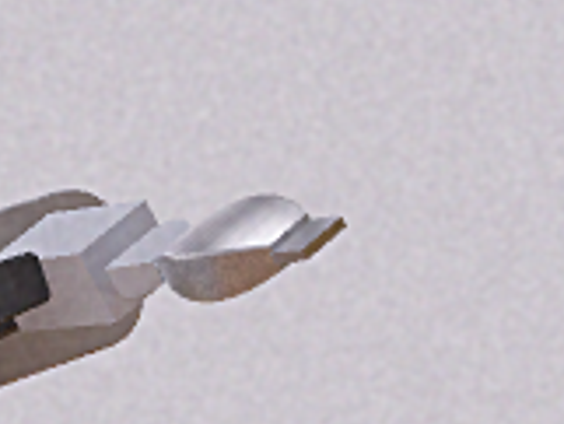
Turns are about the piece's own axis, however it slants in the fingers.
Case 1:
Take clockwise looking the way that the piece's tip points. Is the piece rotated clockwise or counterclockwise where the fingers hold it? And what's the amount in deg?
Clockwise, 17 deg
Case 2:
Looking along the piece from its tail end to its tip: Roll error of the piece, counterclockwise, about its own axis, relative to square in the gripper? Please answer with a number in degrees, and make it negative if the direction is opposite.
-17
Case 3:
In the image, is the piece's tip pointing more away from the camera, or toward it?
Toward
